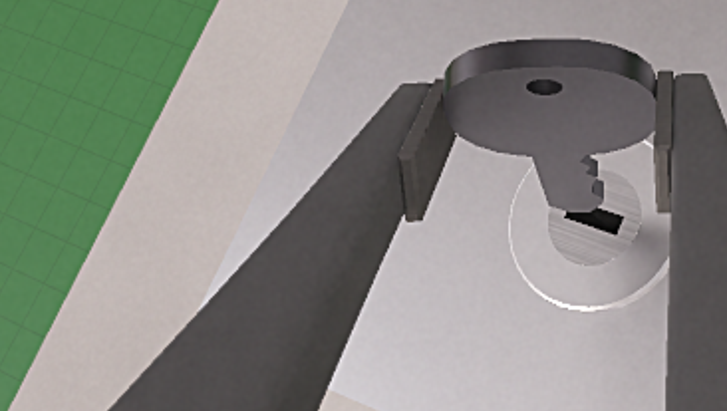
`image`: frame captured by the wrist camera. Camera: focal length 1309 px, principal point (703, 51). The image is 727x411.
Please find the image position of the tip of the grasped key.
(580, 204)
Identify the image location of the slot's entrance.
(594, 217)
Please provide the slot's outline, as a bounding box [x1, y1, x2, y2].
[564, 198, 624, 235]
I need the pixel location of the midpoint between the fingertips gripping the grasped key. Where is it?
(556, 103)
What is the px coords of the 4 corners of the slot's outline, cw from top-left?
(572, 198), (624, 216), (616, 235), (564, 217)
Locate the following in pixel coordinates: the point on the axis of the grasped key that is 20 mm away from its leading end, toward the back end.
(565, 146)
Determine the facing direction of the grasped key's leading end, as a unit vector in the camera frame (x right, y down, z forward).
[0.02, 0.46, 0.89]
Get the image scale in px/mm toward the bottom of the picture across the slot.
6.8
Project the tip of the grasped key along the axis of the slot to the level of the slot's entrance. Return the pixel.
(600, 219)
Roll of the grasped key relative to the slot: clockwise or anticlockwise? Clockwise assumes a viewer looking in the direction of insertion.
Anticlockwise
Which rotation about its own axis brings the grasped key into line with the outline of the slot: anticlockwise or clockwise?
Clockwise
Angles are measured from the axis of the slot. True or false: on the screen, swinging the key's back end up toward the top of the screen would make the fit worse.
True
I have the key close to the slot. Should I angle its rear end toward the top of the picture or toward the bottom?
Bottom
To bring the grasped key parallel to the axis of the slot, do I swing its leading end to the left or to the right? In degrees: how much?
14° right
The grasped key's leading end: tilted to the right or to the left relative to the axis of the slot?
Left
